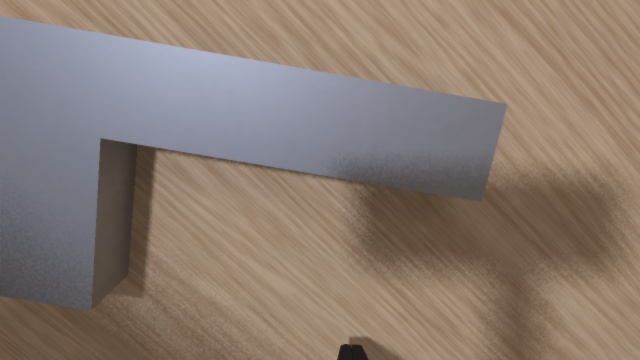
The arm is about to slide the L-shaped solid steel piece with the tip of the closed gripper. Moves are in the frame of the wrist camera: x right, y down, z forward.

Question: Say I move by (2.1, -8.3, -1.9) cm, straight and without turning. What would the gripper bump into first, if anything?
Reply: The L-shaped solid steel piece

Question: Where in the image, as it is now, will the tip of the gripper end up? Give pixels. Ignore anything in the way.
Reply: (424, 109)

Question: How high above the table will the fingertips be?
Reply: 1.1 cm

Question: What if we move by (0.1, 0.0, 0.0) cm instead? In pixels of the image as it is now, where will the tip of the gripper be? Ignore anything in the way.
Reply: (354, 351)

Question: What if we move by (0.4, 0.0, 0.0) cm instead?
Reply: (360, 351)
